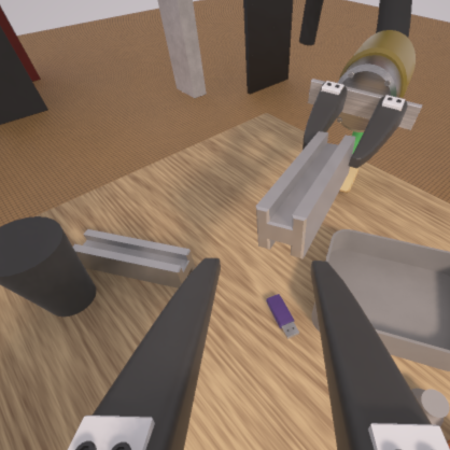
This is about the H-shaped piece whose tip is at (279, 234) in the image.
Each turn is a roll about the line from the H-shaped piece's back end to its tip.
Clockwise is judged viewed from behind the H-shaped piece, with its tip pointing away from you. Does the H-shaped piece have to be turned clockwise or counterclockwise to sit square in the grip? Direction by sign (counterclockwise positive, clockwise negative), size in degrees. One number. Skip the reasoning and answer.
7
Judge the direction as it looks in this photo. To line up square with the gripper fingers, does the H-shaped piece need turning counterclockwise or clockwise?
Clockwise
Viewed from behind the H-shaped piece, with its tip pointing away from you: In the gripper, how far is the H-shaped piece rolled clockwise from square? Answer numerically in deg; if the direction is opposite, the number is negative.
7
